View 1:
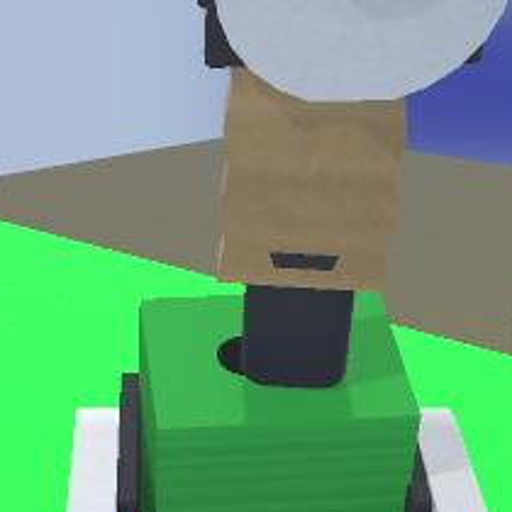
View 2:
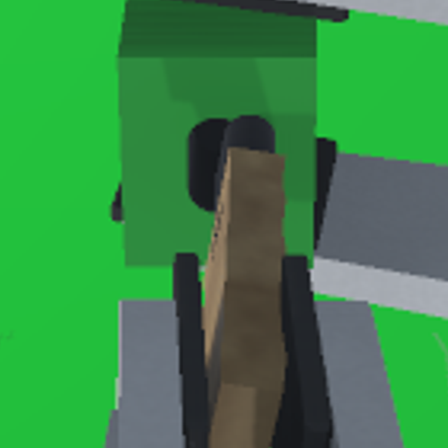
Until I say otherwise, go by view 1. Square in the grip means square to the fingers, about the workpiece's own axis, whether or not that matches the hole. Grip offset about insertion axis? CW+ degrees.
+7.5°
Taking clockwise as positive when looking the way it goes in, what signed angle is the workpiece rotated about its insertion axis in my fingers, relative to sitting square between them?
7.5°
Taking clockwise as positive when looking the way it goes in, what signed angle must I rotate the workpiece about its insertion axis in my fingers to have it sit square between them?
-7.5°
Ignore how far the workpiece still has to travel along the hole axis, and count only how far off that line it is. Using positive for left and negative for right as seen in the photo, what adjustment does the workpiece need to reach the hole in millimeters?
+1.6 mm
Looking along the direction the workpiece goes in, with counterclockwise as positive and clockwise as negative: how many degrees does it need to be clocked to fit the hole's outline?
10.0°
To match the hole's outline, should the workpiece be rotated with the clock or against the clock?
against
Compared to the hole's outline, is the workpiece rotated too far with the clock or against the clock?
with
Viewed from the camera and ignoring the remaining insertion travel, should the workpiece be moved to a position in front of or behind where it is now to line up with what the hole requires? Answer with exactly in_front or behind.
behind
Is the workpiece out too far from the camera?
No
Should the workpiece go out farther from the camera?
Yes
